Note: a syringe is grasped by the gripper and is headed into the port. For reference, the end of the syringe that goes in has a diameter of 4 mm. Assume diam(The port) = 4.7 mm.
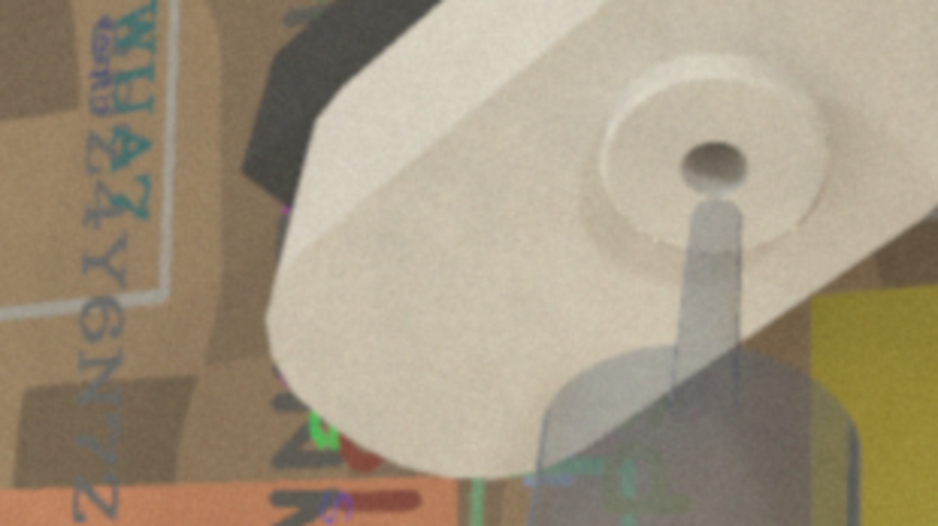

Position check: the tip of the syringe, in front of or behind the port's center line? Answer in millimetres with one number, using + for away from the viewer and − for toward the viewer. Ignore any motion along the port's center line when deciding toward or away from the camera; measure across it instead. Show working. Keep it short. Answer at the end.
Leading end at (717, 216), port at (715, 169)
Gap along the axis ≈ 10.0 mm
Pushed straight in, it lands at (717, 123)
Its miss has a component of 46.0 px toward the viewer
Scale that way ≈ 11.96 px/mm
Offset = 46.0 / 11.96 = 3.8 mm
Answer: -3.8
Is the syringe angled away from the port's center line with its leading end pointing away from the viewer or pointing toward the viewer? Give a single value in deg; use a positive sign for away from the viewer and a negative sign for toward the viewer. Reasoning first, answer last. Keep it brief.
Leading end at (717, 216)
20 mm back along its center line: (699, 461)
If it were straight, that would be at (716, 437)
The difference has a component of 24.8 px away from the viewer
At about 12.51 px/mm, that's 24.8 / 12.51 = 2.0 mm
Its tail end leans asin(2.0 / 20) = 6° that way, so its leading end points toward the viewer
Answer: -6
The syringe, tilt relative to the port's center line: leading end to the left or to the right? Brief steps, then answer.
Leading end at (717, 216)
20 mm back along its center line: (699, 461)
If it were straight, that would be at (716, 437)
The difference has a component of 16.9 px to the left
At about 17.7 px/mm, that's 16.9 / 17.7 = 1.0 mm
Its tail end leans asin(1.0 / 20) = 3° that way, so its leading end points to the right
Answer: Right
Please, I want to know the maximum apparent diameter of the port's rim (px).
69 px
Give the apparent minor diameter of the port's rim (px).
55 px
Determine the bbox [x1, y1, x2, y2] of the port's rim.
[680, 141, 749, 196]
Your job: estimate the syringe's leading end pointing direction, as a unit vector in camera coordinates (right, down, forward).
[0.04, -0.75, 0.66]
